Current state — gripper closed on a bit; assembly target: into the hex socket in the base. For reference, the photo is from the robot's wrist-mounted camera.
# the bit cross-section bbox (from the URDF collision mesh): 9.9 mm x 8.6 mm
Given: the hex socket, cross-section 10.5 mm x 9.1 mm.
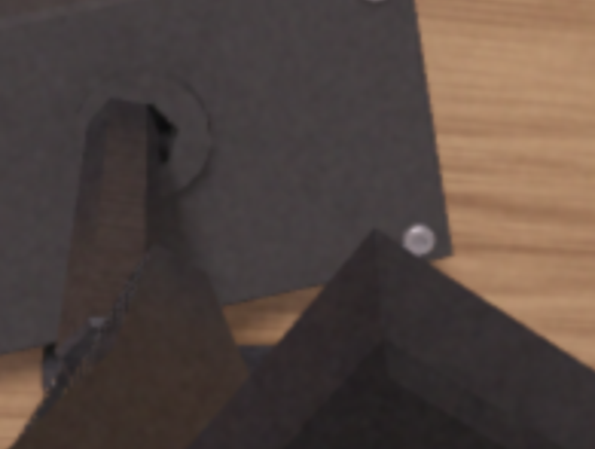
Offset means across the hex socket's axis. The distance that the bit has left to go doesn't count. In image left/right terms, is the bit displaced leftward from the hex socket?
Yes
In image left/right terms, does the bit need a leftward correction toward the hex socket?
No
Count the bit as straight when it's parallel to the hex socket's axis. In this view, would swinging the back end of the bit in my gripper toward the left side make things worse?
No
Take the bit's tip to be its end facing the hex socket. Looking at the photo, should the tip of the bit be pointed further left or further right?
It should be pointed further right.
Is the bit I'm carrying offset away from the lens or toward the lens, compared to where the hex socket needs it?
It's offset toward the lens.
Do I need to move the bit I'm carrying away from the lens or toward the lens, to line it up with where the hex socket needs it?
I need to move it away from the lens.
